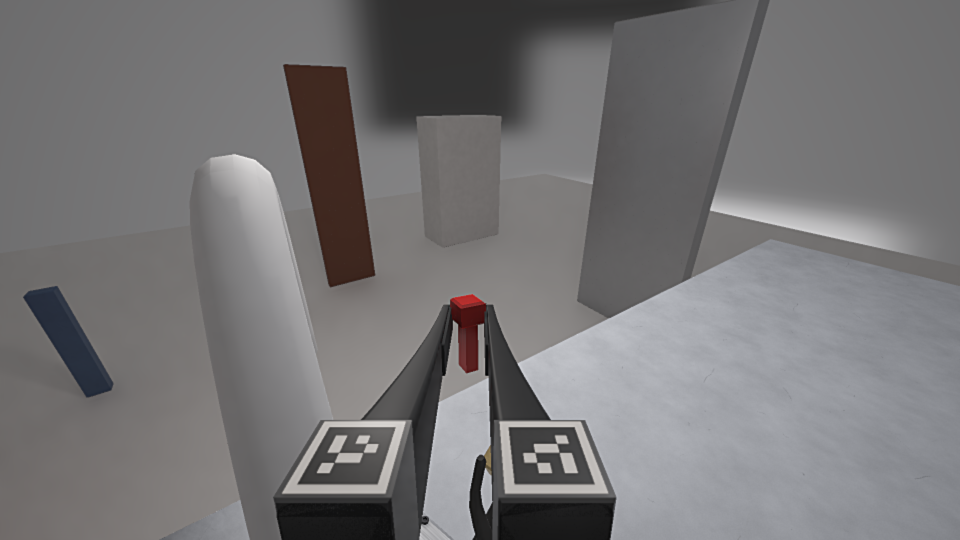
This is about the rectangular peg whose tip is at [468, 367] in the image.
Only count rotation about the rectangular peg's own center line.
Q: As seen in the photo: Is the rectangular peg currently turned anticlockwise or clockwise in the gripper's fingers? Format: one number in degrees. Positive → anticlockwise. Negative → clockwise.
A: 28

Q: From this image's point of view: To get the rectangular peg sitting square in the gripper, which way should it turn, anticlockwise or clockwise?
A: clockwise

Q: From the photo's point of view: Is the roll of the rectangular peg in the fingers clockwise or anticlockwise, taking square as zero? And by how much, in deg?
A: anticlockwise, 28 degrees
